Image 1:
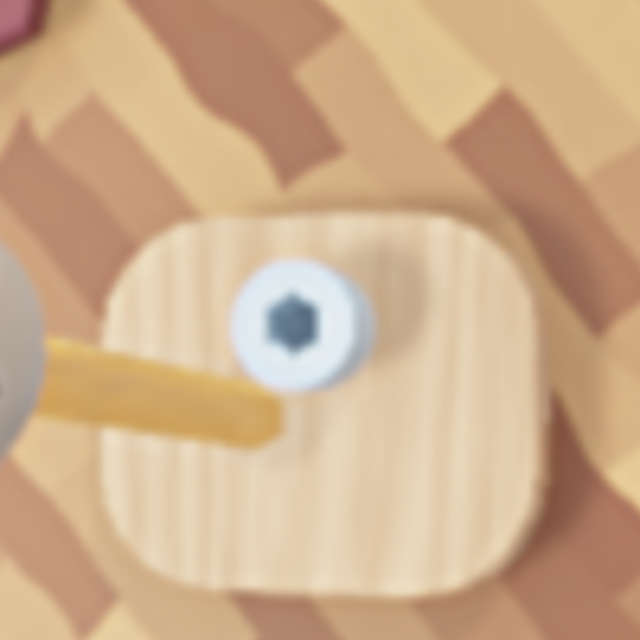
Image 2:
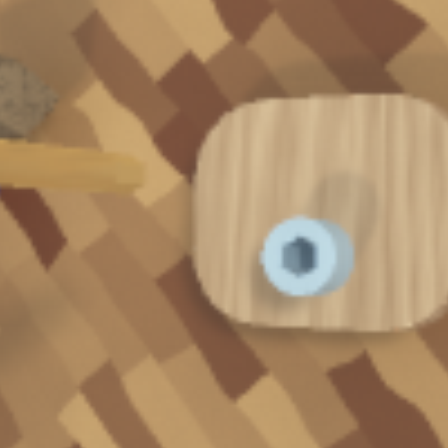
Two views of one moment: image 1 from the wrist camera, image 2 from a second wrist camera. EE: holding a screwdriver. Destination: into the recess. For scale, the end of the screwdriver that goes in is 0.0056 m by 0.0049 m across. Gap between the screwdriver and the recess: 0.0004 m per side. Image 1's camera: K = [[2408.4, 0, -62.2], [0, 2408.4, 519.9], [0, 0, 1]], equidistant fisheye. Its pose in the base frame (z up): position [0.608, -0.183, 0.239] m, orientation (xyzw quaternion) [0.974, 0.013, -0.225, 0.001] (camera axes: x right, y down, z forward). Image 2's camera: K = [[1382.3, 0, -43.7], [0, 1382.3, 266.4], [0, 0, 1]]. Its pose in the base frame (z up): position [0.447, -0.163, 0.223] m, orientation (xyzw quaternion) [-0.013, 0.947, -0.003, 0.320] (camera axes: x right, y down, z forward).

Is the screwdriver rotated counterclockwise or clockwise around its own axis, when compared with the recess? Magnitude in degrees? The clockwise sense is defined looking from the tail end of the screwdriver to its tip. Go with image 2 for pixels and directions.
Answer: Hard to tell from this view: somewhere between 24° clockwise and 3° counterclockwise. A closer look or another angle would help.

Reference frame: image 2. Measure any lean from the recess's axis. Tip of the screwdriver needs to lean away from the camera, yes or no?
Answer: No

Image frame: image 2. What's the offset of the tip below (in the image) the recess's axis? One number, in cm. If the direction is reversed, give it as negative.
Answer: -0.99

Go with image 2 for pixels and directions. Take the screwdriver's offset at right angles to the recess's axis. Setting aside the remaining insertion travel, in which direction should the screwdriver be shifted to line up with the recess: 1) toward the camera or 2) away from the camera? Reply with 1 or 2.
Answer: 1

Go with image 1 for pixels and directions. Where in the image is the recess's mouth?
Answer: (292, 324)

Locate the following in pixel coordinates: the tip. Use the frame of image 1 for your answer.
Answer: (258, 417)

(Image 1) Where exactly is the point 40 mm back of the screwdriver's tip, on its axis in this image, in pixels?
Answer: (27, 375)

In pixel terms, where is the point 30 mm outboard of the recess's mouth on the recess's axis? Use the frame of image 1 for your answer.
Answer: (187, 296)

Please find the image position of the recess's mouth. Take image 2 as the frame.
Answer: (298, 256)

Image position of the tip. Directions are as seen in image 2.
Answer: (130, 174)

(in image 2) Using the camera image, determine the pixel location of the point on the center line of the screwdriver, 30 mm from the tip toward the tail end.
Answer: (23, 164)

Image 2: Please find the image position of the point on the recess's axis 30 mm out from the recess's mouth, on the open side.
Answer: (212, 252)

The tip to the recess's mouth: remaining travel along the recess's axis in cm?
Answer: 3.76 cm

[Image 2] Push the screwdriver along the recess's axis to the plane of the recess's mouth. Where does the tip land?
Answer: (247, 190)

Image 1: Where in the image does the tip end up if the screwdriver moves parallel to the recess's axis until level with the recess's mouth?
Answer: (381, 434)

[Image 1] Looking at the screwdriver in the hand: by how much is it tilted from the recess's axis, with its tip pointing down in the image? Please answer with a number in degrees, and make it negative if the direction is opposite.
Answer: 1

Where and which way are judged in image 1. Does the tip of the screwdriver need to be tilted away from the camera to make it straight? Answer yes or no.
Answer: yes

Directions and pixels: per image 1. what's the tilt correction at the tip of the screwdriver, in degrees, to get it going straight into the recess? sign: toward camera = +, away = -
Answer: -4°
